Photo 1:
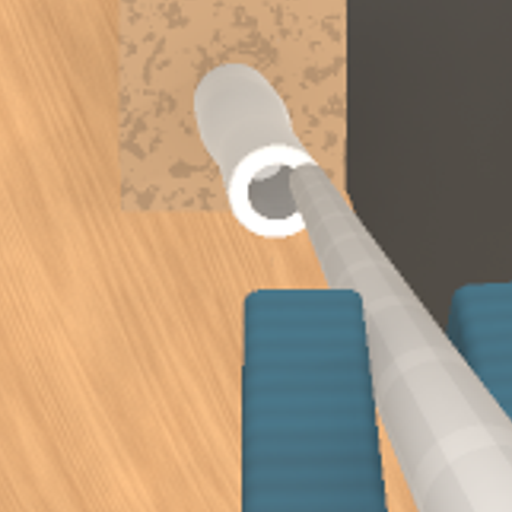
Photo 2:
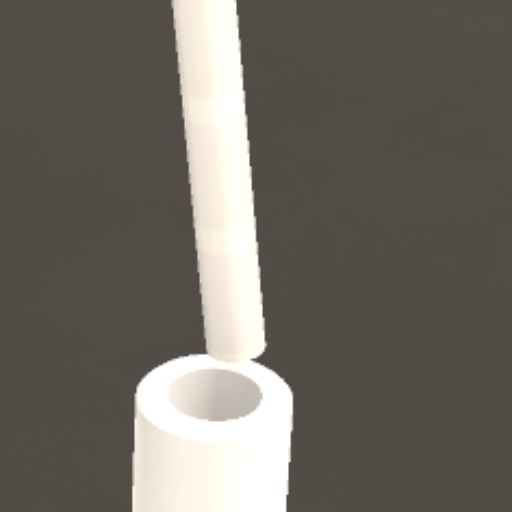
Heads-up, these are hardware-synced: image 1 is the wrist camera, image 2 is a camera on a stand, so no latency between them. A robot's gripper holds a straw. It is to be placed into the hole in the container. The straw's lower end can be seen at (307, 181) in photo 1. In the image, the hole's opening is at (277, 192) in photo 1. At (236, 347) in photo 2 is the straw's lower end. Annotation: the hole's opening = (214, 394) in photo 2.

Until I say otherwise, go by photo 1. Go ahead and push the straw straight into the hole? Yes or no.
No. Swing the straw's tail end 4° to the right and 6° toward the bottom of the picture, pivoting on its tip. Move the straw 4.4 mm to the left and 2.3 mm toward the bottom of the picture. Then guide it straight in.
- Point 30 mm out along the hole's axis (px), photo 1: (302, 243)
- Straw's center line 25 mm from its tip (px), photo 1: (319, 202)
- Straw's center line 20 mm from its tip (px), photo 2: (219, 164)
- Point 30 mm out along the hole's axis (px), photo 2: (228, 119)
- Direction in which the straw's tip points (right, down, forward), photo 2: [0.09, 0.83, 0.55]
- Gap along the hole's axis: 2.5 mm
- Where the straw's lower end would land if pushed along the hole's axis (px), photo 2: (234, 369)
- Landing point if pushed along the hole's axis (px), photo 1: (305, 177)

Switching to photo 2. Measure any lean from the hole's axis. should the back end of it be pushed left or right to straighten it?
right

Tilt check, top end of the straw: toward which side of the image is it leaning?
Left

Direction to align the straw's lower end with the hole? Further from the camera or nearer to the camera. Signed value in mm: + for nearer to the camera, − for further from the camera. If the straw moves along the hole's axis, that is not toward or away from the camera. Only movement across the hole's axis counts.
4.6
